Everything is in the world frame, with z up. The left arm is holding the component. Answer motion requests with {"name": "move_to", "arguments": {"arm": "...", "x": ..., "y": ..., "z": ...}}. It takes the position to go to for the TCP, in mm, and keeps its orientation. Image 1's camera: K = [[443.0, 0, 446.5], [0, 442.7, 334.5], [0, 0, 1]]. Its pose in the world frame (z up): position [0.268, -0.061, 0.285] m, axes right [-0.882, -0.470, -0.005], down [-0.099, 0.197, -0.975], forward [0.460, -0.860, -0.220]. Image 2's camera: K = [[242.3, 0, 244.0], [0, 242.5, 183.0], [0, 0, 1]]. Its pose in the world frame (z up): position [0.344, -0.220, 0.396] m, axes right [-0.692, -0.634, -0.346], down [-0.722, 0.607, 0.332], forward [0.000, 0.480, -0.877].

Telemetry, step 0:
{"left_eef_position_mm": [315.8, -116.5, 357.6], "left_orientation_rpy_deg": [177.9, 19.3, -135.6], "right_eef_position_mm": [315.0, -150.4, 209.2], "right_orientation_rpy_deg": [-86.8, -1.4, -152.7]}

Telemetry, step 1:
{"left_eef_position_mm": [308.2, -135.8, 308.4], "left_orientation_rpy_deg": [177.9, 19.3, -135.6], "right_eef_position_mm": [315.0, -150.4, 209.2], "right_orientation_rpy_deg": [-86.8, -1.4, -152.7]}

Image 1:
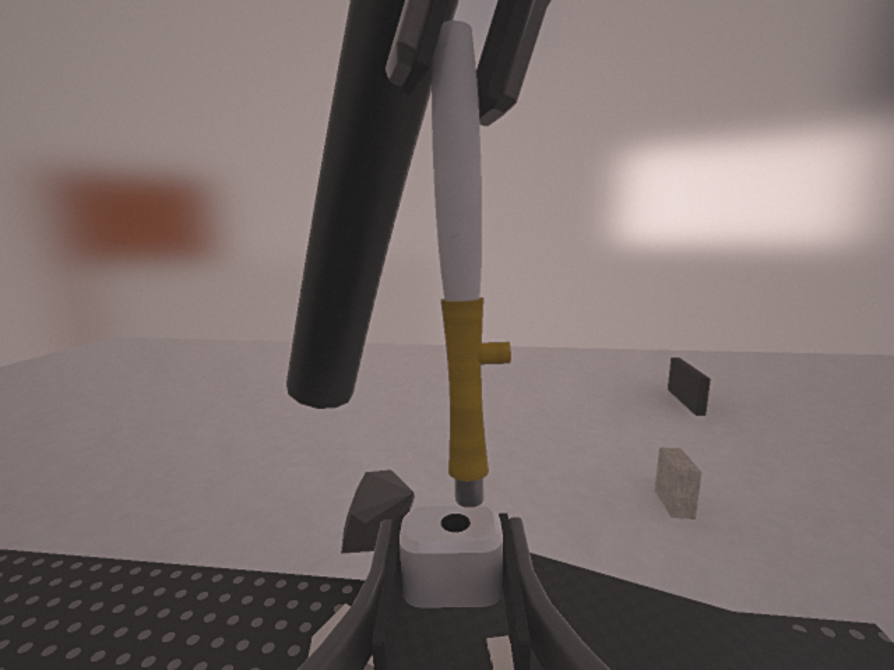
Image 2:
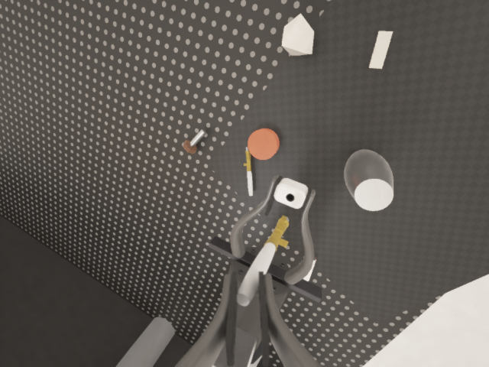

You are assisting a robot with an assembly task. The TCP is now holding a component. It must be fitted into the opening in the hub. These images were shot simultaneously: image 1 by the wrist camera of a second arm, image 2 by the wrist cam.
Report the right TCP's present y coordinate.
-150.4 mm

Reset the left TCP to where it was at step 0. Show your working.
Now at [308.2, -135.8, 308.4]
Move by [7.6, 19.3, 49.2]
x: 308.2 + 7.6 = 315.8
y: -135.8 + 19.3 = -116.5
z: 308.4 + 49.2 = 357.6
So: {"name": "move_to", "arguments": {"arm": "left", "x": 315.8, "y": -116.5, "z": 357.6}}

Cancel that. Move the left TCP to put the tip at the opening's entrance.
{"name": "move_to", "arguments": {"arm": "left", "x": 316.3, "y": -145.3, "z": 294.4}}
